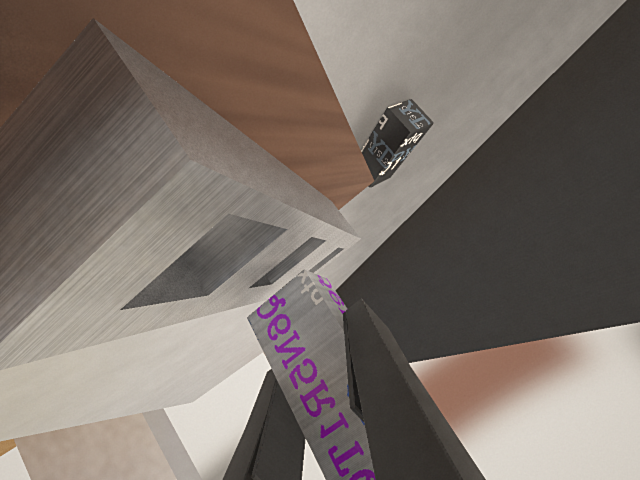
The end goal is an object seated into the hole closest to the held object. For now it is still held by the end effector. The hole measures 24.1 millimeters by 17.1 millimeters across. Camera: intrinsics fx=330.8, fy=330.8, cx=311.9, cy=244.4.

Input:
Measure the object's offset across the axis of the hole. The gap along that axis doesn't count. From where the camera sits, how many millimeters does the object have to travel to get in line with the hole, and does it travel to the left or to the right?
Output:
6.2 mm, to the right

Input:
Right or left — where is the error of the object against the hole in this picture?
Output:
Left

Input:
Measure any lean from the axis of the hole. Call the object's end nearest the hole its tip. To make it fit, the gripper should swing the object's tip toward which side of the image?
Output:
Left

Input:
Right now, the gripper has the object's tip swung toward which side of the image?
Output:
Right

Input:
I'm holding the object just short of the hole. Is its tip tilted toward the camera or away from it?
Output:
Away from the camera.
